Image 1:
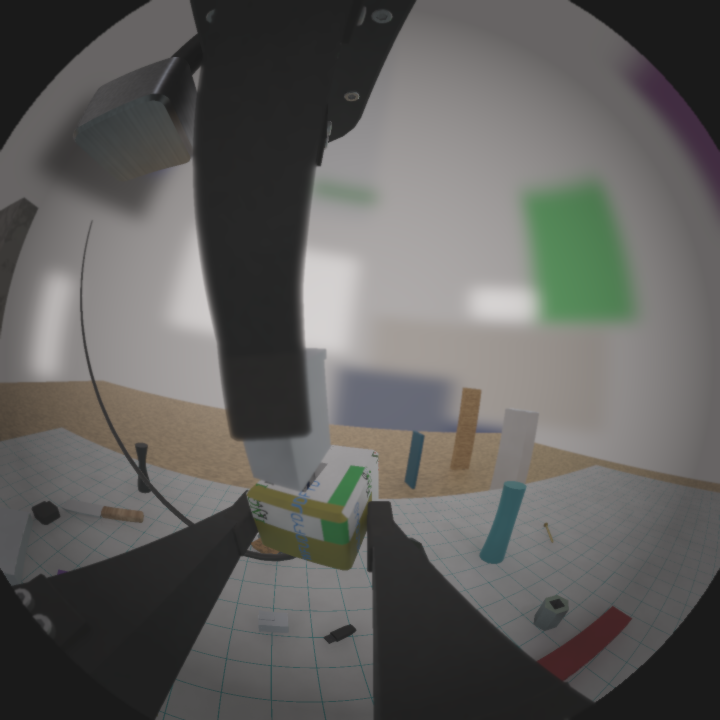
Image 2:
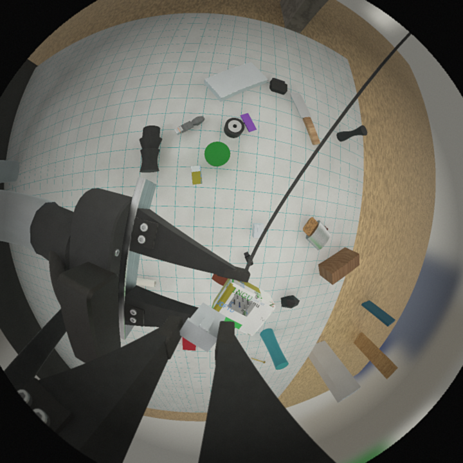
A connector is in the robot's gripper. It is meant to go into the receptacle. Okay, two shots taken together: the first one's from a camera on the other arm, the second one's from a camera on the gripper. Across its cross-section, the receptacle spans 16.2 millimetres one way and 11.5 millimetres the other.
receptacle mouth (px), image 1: (300, 473)
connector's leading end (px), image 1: (294, 462)
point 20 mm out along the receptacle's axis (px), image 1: (292, 412)
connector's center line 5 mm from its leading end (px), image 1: (290, 444)
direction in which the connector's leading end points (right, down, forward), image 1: [0.02, 0.96, 0.28]
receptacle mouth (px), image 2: (241, 305)
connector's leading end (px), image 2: (210, 315)
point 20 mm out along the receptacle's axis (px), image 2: (242, 321)
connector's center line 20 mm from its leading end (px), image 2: (199, 333)
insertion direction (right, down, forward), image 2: [0.02, -0.02, 1.00]
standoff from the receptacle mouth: 15.3 mm
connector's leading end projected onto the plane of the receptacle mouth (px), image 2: (213, 304)
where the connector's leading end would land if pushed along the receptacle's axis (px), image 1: (303, 514)
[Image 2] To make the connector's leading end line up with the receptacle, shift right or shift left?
right
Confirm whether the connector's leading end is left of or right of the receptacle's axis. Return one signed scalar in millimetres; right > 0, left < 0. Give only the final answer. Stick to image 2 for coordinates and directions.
-18.8
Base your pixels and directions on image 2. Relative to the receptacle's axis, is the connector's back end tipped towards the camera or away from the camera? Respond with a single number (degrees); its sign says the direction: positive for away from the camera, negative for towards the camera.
-1
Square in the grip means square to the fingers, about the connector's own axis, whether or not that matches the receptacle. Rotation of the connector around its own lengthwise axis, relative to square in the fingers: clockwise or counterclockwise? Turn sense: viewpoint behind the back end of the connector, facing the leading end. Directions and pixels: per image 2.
clockwise
